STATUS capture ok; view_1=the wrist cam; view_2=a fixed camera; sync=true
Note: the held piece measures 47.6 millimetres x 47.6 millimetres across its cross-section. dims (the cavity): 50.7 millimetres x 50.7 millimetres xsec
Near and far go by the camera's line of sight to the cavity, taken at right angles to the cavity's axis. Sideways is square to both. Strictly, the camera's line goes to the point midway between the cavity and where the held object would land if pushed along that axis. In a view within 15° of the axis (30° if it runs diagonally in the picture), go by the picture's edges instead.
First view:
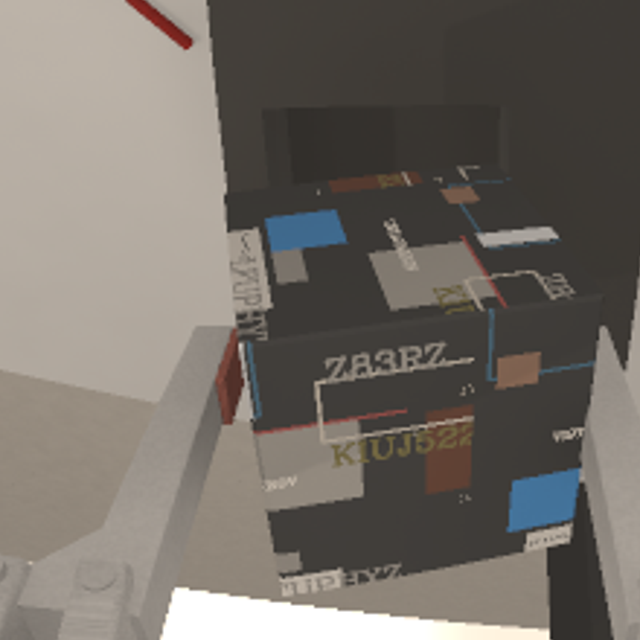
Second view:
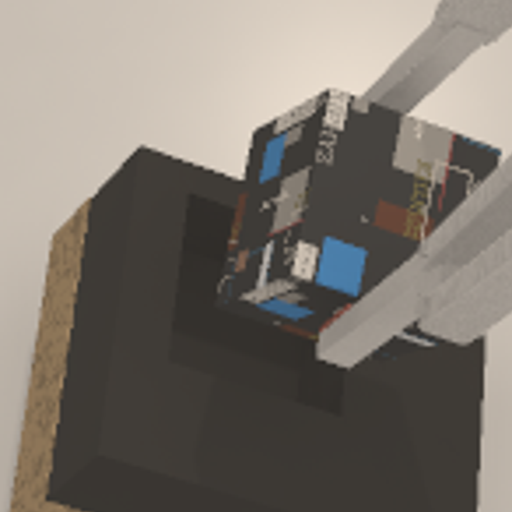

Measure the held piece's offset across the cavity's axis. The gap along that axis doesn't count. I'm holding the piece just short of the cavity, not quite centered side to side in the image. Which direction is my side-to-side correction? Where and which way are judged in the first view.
Rightward.
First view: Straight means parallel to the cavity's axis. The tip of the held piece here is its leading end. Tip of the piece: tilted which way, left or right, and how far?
14° to the left
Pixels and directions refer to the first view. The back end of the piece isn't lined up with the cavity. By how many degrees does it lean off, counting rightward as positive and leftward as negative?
+14°
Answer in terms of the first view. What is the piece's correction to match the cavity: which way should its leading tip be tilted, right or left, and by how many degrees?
Right, 14 degrees
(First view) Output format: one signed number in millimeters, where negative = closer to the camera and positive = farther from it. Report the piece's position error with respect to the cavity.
1.1
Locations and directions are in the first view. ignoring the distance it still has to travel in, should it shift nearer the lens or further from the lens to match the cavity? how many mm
nearer the lens, 1.1 mm
